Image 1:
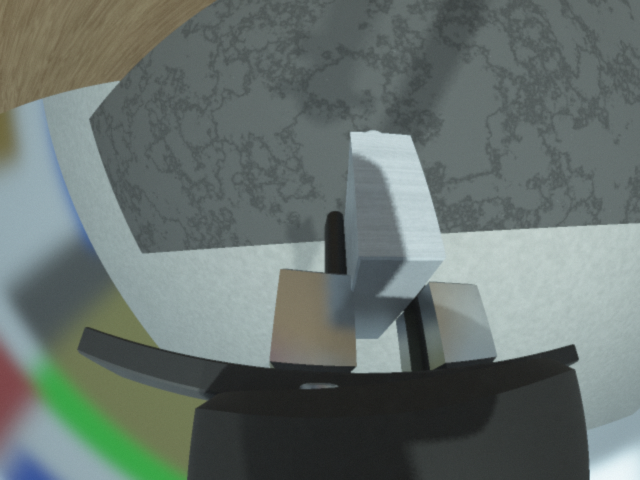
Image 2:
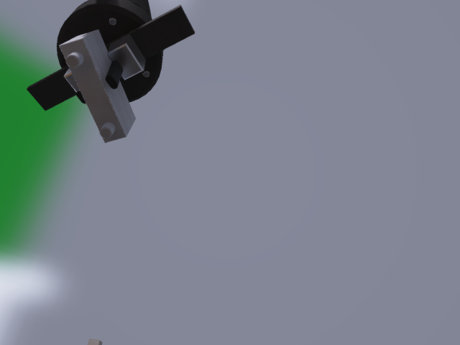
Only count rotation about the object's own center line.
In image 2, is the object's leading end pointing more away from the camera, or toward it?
toward
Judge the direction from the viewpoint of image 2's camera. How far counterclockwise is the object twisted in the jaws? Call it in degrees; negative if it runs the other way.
-9.8
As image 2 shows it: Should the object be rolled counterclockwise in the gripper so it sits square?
yes
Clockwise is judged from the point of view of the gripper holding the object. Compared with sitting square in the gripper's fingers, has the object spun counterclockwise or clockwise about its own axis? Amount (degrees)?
counterclockwise, 9.8°
